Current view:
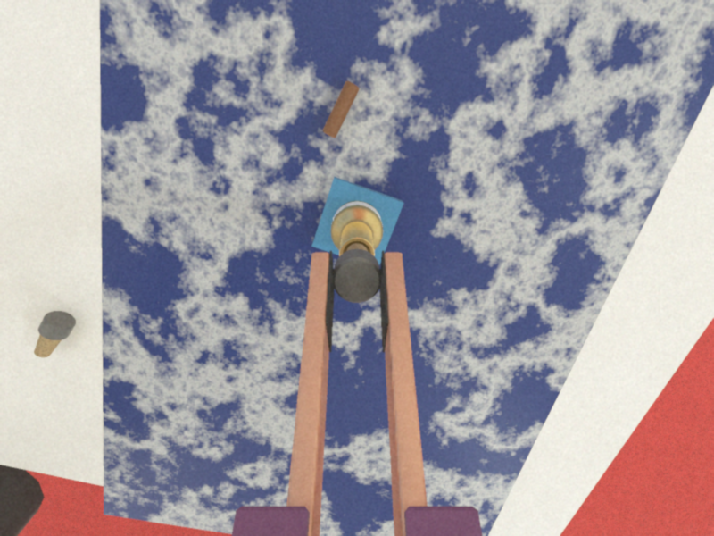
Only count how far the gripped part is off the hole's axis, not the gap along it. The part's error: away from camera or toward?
Toward the camera.

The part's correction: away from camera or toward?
Away from the camera.

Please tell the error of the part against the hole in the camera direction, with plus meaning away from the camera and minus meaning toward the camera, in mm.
-3.4 mm
